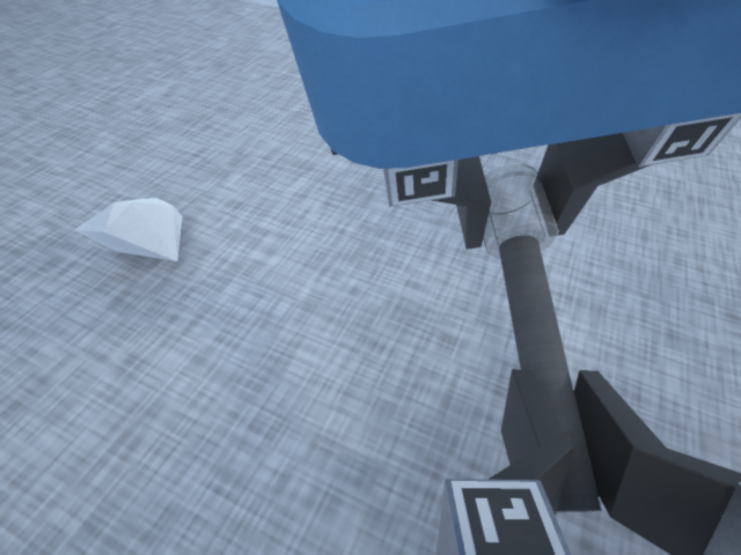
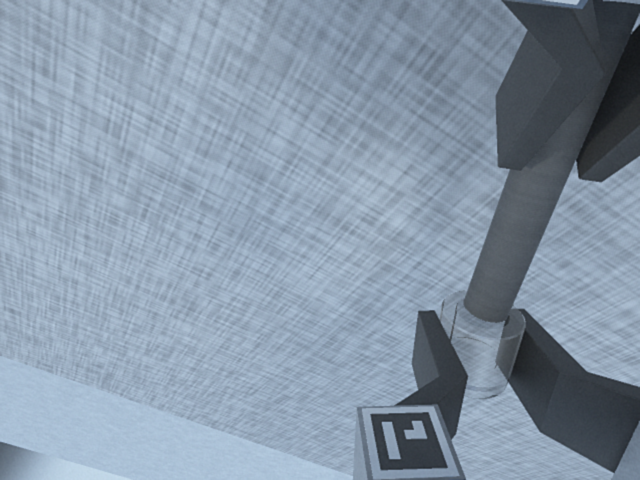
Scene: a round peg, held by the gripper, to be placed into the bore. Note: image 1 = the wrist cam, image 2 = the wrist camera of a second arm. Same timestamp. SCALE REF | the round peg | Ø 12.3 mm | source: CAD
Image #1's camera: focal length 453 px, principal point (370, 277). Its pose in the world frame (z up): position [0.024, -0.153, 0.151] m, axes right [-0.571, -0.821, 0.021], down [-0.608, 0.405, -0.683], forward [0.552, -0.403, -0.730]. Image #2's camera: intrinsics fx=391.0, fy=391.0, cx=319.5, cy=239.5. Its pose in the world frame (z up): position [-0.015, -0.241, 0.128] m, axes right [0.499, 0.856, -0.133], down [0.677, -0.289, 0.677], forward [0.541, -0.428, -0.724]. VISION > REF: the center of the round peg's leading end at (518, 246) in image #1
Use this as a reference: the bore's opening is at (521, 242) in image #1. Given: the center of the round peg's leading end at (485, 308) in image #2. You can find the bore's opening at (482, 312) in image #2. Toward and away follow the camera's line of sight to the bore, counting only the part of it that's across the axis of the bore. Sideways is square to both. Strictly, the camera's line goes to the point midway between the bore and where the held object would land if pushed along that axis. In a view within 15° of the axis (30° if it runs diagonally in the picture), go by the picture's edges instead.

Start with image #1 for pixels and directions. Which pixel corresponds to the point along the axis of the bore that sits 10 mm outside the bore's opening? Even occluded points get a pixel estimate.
(530, 269)

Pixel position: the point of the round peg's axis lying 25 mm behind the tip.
(533, 317)

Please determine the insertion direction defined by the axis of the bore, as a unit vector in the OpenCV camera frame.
[-0.11, -0.88, 0.46]

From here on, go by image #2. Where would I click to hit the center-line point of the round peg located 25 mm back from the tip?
(515, 231)

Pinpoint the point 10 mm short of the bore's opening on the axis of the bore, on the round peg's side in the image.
(489, 282)

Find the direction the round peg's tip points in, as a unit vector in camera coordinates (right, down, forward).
[-0.09, 0.86, 0.50]

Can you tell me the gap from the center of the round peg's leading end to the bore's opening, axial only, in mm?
0.7

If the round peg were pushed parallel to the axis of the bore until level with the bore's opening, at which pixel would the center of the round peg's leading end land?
(484, 310)

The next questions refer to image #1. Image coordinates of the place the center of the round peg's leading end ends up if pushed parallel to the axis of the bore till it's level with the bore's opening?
(518, 244)

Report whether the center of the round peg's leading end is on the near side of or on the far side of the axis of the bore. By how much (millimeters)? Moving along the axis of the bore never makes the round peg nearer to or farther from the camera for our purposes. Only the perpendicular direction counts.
0.6 mm to the far side

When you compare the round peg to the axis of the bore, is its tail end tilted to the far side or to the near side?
near side

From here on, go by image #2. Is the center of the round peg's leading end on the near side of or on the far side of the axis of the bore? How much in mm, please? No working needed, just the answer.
1.3 mm to the far side

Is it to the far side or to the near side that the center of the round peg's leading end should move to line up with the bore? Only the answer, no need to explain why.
near side

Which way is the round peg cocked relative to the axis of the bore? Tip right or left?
left
